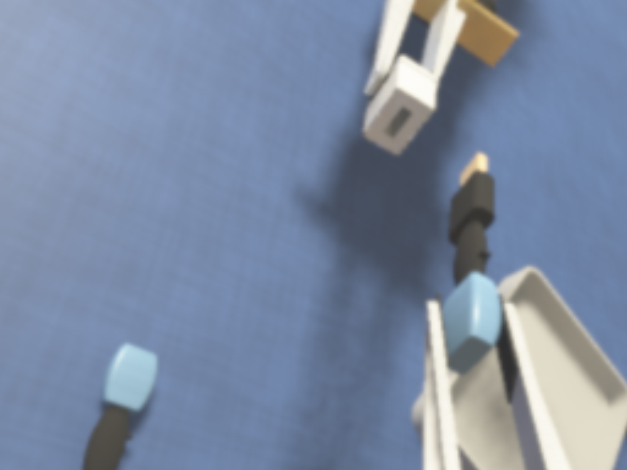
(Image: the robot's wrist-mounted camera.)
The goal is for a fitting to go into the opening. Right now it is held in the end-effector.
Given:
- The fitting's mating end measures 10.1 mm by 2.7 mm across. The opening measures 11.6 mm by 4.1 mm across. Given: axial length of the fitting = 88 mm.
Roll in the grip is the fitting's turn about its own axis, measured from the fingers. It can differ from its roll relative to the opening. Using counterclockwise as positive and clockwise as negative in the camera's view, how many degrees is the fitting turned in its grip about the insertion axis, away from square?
-29°
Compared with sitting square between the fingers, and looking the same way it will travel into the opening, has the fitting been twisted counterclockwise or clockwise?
clockwise
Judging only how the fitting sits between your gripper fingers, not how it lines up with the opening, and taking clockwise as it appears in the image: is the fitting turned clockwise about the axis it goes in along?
Yes
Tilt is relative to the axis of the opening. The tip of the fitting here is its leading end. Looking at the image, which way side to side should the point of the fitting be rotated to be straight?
Left
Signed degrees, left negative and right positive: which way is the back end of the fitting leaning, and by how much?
-3°
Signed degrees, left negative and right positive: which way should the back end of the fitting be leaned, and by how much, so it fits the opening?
+3°
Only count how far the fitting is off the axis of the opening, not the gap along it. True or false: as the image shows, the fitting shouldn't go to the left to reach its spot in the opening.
False
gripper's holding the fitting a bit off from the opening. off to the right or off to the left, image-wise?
to the right
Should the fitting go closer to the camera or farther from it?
Closer
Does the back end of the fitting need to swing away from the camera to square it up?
Yes
